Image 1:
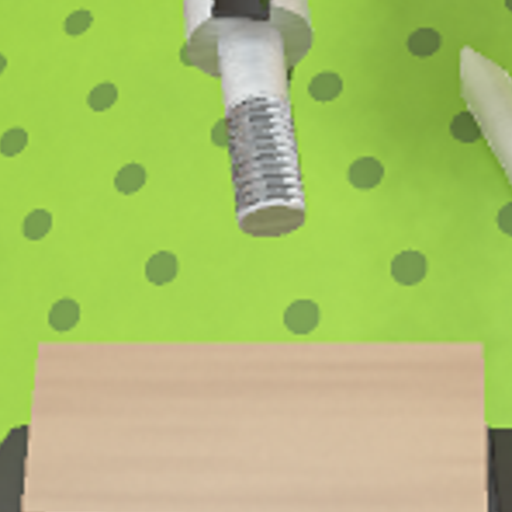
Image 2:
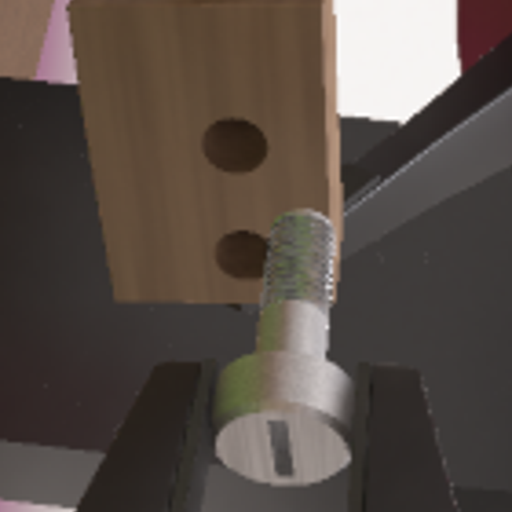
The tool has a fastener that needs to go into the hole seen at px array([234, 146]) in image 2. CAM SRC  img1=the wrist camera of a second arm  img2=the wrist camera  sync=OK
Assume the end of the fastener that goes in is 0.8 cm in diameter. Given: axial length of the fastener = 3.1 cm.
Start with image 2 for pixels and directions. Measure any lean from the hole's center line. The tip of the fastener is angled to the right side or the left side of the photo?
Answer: It is angled to the left side.

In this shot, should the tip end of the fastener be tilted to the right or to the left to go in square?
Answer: It should be tilted to the right.

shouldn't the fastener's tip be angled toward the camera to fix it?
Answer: no

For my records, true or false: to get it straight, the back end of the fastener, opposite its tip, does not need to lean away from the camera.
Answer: True

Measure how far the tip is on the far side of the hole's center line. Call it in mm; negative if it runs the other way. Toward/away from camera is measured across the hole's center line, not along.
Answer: 0
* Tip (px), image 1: (272,221)
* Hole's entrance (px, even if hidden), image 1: (295,382)
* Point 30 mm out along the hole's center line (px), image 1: (303,149)
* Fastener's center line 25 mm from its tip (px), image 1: (249,39)
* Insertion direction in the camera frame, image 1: [0.00, 0.92, -0.39]
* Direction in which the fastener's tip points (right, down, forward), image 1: [0.16, 0.91, -0.38]
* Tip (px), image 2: (302,231)
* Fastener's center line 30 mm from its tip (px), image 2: (282,439)
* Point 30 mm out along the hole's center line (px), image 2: (201,296)
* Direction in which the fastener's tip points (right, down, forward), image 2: [0.01, -0.73, 0.68]
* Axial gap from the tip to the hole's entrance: 15 mm
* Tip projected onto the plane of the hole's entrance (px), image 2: (312,161)
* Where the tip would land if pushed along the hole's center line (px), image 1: (266,349)
